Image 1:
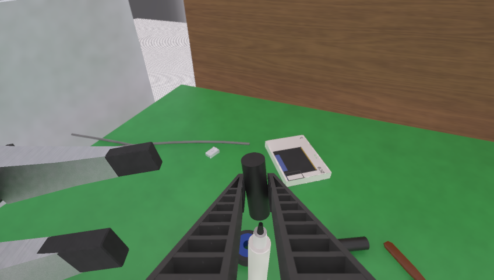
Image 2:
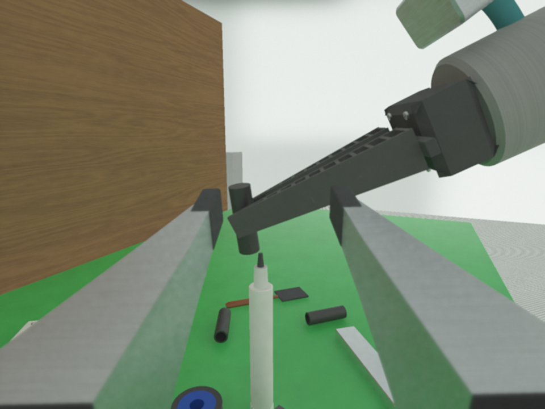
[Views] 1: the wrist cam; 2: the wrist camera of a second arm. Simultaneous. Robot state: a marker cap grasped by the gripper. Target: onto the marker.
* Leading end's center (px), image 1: (259, 212)
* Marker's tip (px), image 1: (260, 223)
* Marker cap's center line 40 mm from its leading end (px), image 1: (254, 169)
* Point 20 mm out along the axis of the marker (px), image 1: (261, 206)
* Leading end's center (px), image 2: (249, 250)
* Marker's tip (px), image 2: (260, 253)
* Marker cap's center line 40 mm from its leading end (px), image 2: (241, 197)
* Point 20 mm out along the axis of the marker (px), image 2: (260, 226)
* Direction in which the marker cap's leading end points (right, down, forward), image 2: [0.12, 0.94, 0.31]
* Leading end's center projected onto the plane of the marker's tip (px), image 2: (249, 253)
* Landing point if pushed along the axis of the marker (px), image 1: (259, 214)
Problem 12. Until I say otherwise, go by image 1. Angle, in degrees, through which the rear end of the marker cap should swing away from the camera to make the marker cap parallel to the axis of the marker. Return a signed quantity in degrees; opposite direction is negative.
-6
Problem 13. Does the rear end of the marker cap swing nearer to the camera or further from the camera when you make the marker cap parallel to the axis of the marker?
Nearer
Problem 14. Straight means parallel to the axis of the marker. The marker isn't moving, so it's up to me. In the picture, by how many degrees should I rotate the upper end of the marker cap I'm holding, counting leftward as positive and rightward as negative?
-7°
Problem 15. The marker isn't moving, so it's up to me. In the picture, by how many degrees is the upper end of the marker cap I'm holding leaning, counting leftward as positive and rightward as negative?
7°
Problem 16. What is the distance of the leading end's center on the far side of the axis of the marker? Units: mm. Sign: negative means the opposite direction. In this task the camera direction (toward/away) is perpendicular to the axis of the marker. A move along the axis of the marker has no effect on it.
7.8
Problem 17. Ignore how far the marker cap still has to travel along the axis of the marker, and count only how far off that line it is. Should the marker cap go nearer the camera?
Yes
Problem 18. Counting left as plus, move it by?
-1.3 mm
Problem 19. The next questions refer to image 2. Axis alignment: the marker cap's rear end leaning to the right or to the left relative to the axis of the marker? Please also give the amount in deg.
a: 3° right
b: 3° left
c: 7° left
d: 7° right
c
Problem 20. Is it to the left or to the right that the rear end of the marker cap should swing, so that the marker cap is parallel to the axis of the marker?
Right
